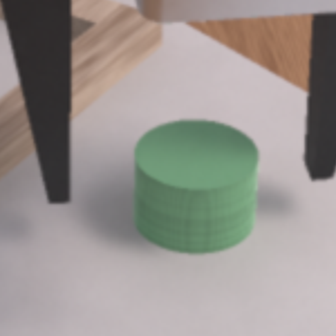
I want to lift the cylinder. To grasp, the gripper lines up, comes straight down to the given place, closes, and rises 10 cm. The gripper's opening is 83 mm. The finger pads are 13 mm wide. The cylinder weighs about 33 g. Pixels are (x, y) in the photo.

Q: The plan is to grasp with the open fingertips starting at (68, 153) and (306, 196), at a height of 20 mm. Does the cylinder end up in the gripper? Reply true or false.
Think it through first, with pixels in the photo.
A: Way in: clear.
The fingers overlap it by 6 mm from their tips.
Width at the pads: 41 mm
Once gripped, the pads press on it head-on.
Weight: about 33 g
Center of mass: (195, 185), 4 mm horizontally from the middle of where it's gripped
The pads can hold that.
Answer: true
